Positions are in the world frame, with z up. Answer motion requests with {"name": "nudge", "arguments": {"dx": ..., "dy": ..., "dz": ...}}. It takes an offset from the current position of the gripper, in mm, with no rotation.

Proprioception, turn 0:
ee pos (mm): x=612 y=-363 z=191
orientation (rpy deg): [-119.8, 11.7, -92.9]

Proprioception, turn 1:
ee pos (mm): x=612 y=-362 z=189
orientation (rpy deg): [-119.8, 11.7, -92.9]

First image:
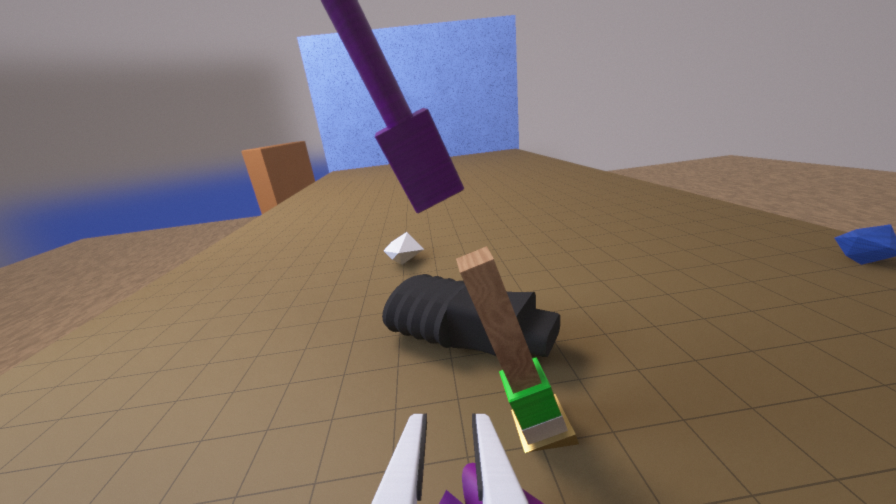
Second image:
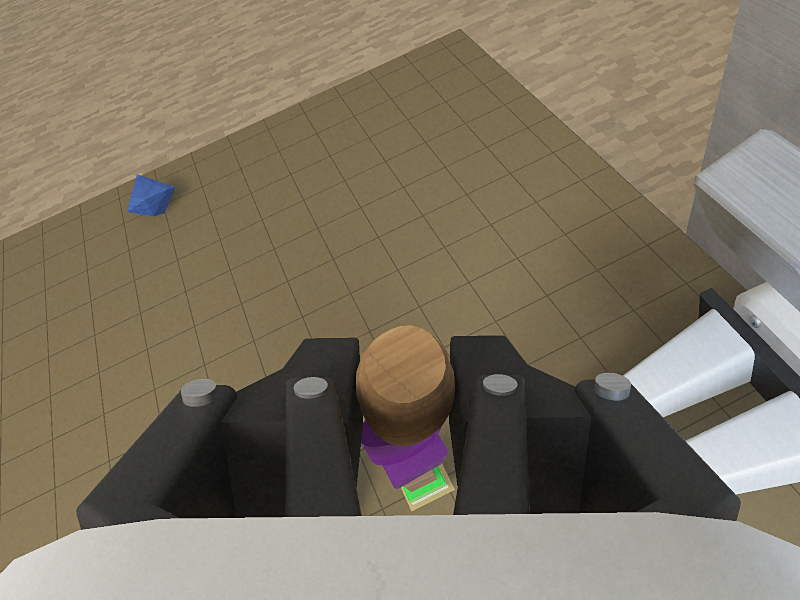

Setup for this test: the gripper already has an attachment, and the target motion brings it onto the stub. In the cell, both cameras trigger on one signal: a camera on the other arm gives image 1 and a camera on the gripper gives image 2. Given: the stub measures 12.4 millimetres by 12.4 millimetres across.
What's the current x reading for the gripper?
612

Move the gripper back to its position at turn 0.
{"name": "nudge", "arguments": {"dx": 0, "dy": -1, "dz": 2}}
